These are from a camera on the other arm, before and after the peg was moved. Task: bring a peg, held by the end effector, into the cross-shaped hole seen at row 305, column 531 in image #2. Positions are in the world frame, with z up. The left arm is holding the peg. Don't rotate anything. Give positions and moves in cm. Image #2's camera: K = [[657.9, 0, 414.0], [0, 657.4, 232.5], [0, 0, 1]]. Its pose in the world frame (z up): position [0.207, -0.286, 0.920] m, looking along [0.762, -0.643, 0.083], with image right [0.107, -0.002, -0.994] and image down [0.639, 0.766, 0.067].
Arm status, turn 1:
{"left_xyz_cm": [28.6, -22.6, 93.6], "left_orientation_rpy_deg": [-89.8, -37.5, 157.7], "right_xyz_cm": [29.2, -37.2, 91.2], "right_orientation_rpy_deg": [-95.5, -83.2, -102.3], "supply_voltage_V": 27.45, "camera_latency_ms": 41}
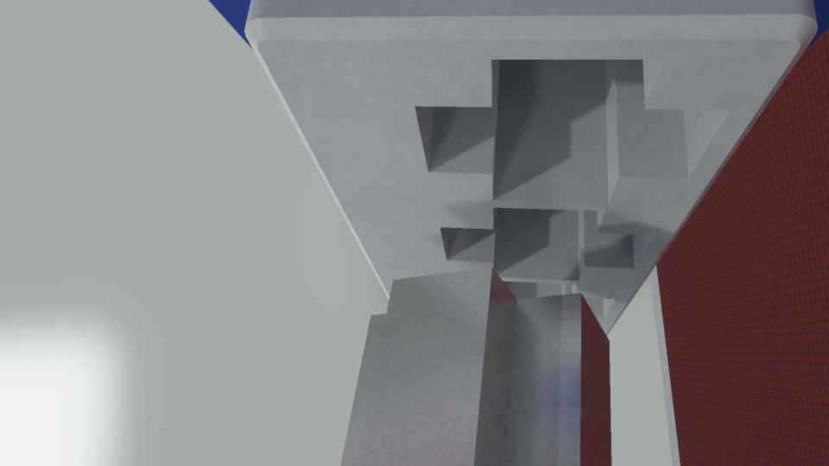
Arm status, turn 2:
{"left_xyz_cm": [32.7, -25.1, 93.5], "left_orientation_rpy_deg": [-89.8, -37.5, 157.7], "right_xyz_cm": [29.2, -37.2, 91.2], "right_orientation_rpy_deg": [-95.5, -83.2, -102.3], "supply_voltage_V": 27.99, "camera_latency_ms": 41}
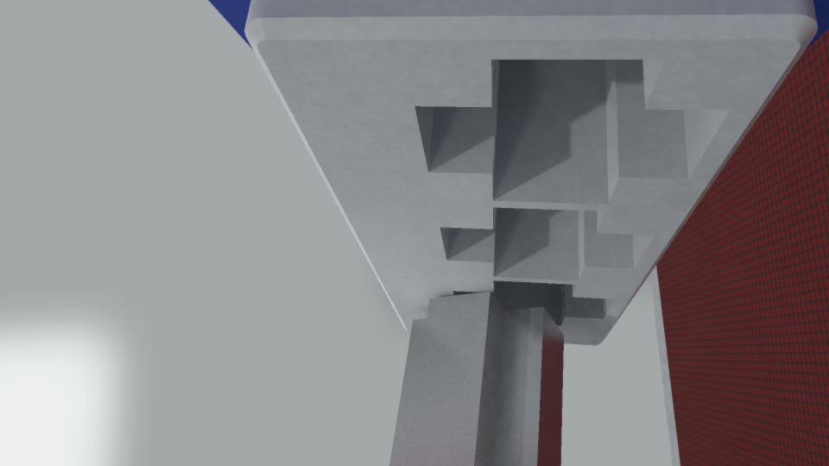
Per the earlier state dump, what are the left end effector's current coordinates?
[32.7, -25.1, 93.5]
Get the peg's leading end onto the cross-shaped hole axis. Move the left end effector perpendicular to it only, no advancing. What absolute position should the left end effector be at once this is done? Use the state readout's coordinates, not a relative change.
[32.2, -24.9, 92.7]
